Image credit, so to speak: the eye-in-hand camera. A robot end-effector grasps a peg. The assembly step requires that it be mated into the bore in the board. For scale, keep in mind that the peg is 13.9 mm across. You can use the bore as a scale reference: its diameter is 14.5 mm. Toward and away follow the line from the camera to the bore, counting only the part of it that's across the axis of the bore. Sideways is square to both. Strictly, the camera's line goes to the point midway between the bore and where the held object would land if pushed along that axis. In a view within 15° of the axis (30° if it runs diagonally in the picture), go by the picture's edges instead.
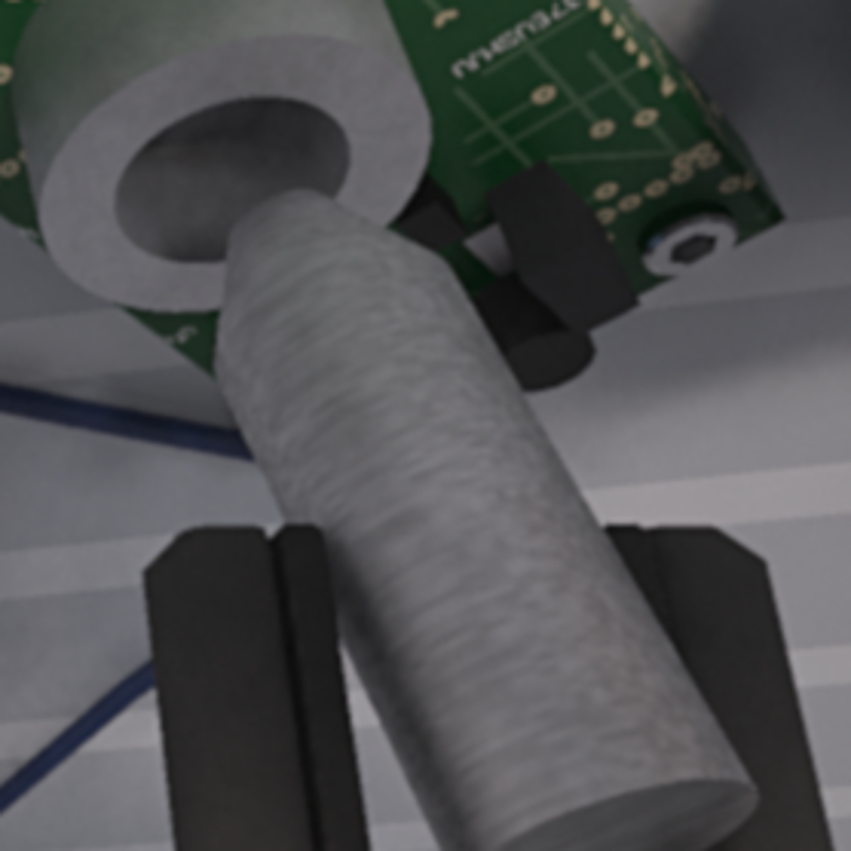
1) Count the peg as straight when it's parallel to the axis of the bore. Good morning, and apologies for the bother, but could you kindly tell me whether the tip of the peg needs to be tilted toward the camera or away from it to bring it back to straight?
Away
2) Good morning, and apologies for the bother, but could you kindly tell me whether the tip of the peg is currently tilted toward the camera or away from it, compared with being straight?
Toward
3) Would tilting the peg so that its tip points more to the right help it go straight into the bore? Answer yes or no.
yes
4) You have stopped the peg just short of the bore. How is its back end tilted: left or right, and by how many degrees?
Right, 7°
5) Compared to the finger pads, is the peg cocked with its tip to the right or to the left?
left
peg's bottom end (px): (278, 226)
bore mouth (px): (230, 184)
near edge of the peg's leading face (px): (270, 197)
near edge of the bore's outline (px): (205, 107)
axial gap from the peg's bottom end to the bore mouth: 5.2 mm
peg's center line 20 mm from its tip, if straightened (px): (363, 484)
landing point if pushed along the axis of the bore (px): (259, 167)
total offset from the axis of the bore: 2.0 mm
